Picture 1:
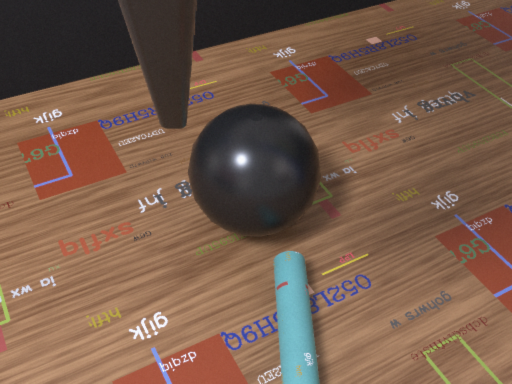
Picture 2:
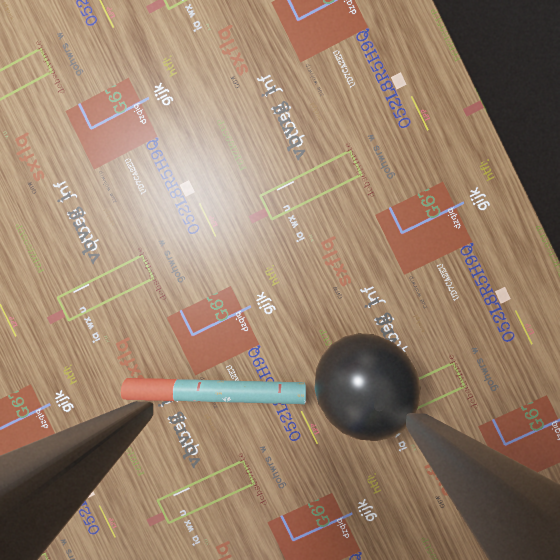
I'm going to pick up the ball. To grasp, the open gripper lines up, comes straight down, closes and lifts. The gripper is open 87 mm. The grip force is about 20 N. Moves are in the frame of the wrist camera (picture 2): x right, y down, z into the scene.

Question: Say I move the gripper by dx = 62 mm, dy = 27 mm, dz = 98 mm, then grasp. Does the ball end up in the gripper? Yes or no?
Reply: Yes
